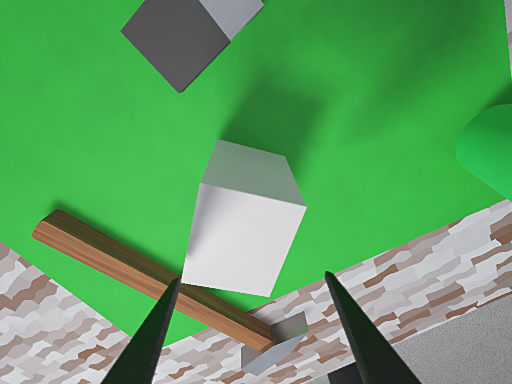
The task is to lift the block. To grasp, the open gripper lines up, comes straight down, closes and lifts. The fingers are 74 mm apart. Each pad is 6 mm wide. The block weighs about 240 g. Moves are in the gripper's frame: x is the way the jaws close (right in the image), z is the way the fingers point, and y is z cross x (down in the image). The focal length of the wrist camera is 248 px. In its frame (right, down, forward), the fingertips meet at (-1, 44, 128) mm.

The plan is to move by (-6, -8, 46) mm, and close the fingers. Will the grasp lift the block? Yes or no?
Yes

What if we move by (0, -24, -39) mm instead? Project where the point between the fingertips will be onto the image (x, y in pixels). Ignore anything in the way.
(254, 312)

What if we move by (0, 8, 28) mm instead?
(252, 253)
